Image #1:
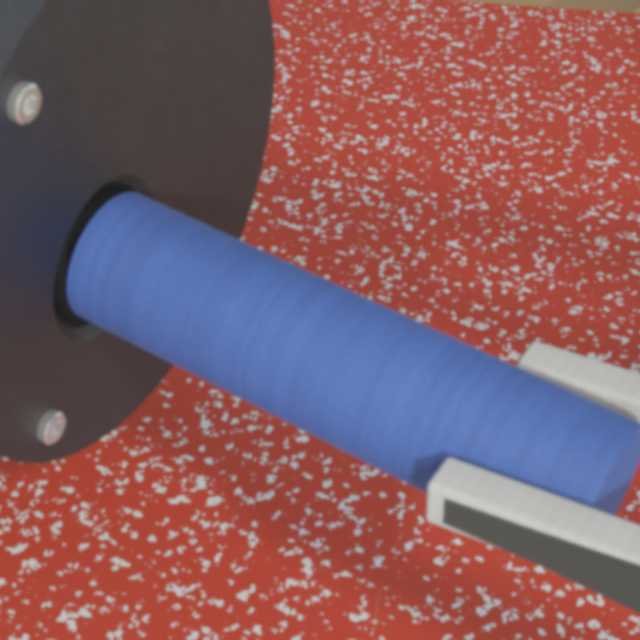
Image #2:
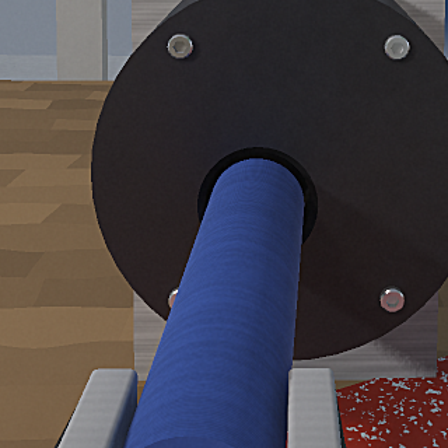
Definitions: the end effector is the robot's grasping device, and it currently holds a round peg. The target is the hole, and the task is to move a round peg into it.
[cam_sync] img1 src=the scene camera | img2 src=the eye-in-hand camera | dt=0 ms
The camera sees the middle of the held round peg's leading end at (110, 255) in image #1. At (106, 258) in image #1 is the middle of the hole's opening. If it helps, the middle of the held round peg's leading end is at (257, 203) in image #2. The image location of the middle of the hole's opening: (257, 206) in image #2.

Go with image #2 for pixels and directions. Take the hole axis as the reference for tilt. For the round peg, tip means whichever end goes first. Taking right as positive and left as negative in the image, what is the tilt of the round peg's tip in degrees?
3°
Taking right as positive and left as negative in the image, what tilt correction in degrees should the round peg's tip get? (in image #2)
-3°
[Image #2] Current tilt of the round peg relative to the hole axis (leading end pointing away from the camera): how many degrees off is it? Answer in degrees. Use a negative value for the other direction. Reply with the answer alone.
-3
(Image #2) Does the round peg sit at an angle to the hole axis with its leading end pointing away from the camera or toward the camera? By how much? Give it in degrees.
toward, 3°
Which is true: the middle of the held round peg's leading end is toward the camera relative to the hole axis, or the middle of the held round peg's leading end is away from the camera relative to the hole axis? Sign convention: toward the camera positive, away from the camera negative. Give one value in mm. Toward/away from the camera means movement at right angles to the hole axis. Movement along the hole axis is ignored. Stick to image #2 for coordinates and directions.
1
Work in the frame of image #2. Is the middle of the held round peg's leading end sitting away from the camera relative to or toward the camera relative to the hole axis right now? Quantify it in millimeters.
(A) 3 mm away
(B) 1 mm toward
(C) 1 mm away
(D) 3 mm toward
B
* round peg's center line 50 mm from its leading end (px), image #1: (340, 367)
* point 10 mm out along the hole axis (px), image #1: (151, 276)
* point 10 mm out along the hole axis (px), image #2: (256, 221)
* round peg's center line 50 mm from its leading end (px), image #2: (235, 312)
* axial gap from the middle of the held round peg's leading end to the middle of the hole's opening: 1 mm
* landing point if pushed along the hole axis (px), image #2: (257, 202)
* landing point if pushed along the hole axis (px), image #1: (106, 254)
